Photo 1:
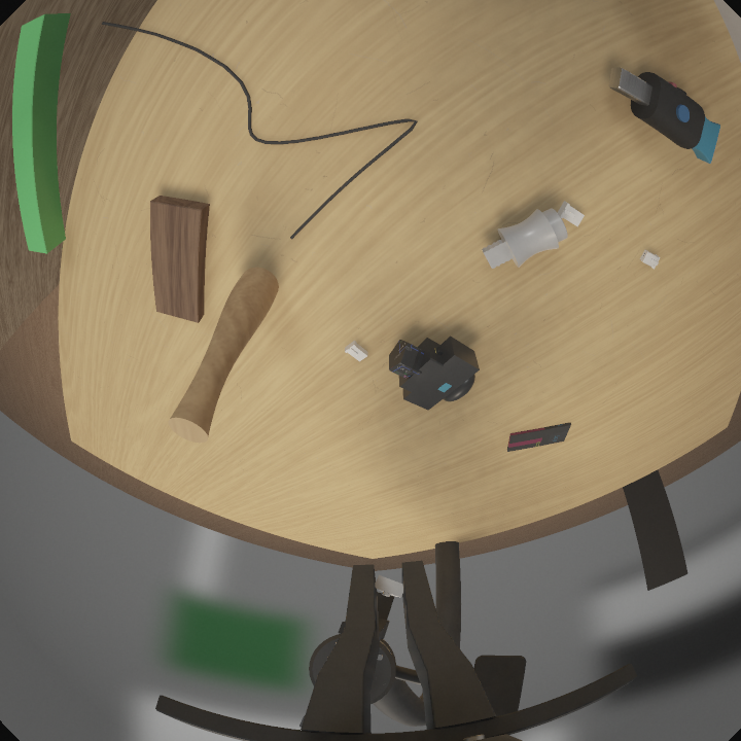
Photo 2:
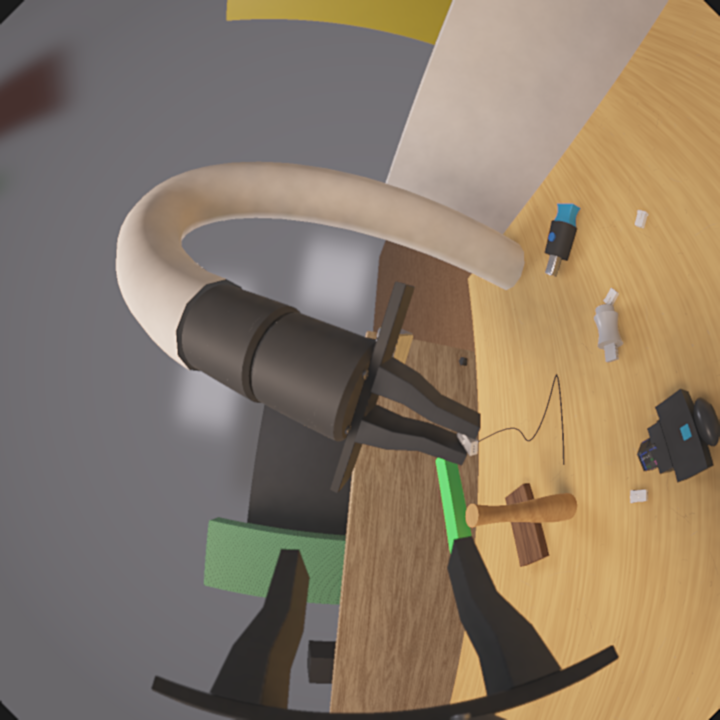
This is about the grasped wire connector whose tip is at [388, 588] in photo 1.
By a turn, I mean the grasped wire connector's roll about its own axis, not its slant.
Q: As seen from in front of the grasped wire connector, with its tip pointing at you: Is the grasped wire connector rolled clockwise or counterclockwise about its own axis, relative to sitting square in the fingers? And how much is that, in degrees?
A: Counterclockwise, 26°
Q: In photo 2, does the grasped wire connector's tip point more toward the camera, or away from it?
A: Toward
